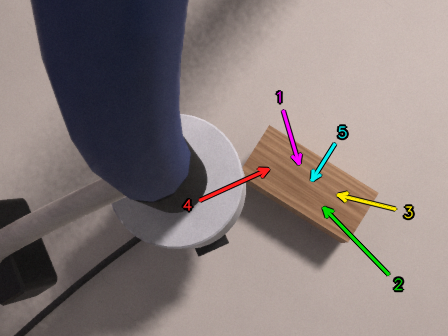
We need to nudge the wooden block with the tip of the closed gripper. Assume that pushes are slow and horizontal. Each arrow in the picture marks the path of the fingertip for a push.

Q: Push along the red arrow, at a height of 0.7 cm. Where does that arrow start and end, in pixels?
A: From [200, 200] to [267, 169]

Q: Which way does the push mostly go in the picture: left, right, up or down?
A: right

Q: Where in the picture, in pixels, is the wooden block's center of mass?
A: [306, 186]

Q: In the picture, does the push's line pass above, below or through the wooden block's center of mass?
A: Above it

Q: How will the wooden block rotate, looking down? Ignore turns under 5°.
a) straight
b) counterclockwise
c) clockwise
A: c
